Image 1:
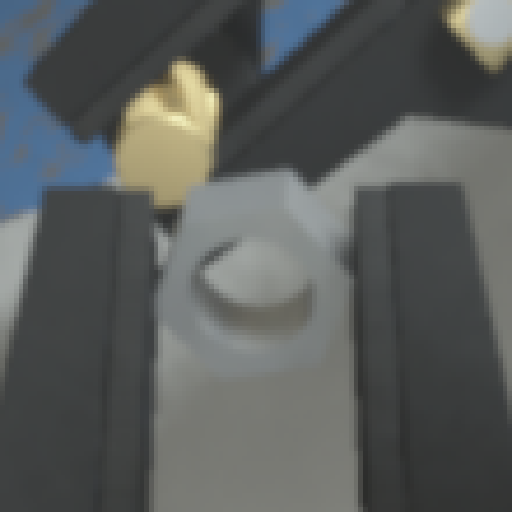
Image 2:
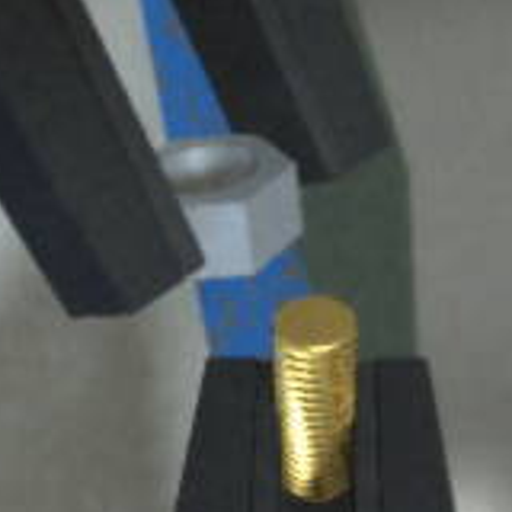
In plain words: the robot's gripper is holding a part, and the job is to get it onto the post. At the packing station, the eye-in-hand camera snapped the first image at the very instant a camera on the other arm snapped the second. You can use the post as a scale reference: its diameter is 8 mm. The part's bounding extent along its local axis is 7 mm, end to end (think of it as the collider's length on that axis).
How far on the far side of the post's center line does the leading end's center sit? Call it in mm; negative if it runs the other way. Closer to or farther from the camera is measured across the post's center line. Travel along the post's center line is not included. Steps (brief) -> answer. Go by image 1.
Image 1: leading end at (257, 253), post at (161, 161)
Image 2: leading end at (216, 241), post at (314, 321)
Let g be the gap along the axis, d the offset away from image 1's camera, and s the offset to the right in image 1
s ≈ 8.2 mm
In image 1 it looks 5.0 mm out along the axis: 0.26 g + 0.96 d - 0.11 s = 5.0
In image 2 it looks 6.9 mm out along the axis: 0.75 g + 0.51 d - 0.42 s = 6.9
Solving: g = 11.8 mm, d = 3.0 mm
Final answer: 3.0
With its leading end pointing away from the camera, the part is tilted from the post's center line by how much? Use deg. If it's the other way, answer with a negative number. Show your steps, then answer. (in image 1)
If it were straight, the part would be seen about 17° from end-on
It's seen about 27° from end-on
Its back end leans 27 - 17 = 10° farther from the camera, so its leading end points closer to the camera
Final answer: -10
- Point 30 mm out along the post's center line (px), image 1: (134, 278)
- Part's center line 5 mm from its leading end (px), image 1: (253, 284)
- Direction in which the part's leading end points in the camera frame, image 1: [0.04, -0.42, 0.91]
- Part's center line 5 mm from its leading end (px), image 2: (208, 188)
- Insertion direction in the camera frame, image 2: [0.00, 0.73, 0.69]
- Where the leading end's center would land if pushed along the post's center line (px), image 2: (224, 344)
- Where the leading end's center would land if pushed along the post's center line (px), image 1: (258, 209)
